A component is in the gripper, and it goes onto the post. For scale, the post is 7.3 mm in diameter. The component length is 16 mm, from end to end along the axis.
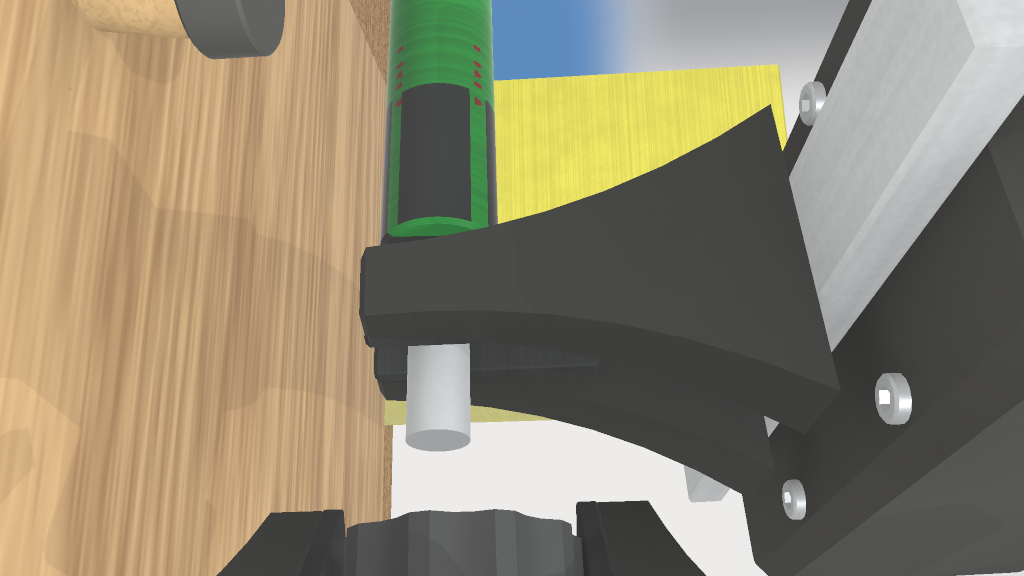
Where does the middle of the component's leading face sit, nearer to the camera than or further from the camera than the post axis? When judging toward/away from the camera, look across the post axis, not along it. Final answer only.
Further
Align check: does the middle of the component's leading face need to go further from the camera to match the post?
No
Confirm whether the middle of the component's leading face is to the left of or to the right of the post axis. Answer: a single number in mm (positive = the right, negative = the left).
2.3
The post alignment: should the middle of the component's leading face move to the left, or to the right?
Left
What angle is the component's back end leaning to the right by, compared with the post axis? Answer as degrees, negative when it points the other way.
0
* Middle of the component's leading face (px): (458, 543)
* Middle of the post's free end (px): (438, 440)
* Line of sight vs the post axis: 70°
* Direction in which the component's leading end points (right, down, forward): [-0.04, -0.87, 0.49]
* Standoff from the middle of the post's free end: 11.2 mm
